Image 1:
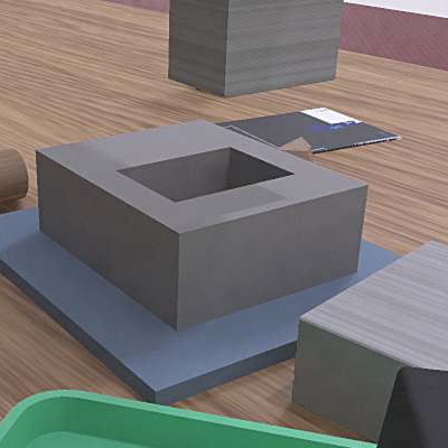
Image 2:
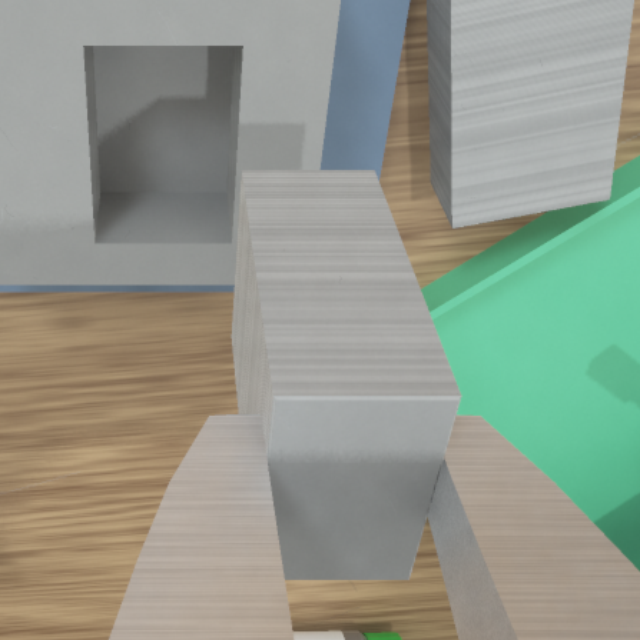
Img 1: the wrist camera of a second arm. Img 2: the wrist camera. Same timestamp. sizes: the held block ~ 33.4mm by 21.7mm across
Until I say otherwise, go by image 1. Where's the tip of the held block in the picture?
[251, 79]

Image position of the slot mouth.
[205, 172]

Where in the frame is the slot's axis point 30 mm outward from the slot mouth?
[209, 63]

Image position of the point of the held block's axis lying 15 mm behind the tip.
[255, 14]

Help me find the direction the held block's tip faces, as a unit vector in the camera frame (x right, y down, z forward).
[-0.01, 0.90, 0.44]

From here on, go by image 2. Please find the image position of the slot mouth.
[163, 152]

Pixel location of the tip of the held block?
[297, 258]

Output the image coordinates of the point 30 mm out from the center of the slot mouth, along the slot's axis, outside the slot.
[163, 227]

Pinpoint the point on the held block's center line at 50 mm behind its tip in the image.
[338, 452]

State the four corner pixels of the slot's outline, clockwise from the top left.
[83, 45], [243, 45], [232, 243], [94, 243]

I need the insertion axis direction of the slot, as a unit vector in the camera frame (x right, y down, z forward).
[0.00, -0.67, 0.75]

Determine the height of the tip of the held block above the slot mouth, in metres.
0.0312 m

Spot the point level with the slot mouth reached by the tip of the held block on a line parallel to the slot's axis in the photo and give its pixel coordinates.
[280, 177]

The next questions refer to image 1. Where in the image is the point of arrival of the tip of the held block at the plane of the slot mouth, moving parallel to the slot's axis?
[243, 202]

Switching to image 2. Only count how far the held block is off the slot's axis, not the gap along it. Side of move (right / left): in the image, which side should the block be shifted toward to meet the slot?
Left

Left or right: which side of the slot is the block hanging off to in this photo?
right

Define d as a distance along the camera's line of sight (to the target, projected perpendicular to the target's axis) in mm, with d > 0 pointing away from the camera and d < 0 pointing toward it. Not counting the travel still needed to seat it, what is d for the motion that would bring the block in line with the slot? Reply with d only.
-8.7

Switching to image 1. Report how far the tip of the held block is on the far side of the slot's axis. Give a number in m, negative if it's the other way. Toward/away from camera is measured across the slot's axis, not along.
-0.0218

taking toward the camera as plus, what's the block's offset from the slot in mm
+21.8 mm
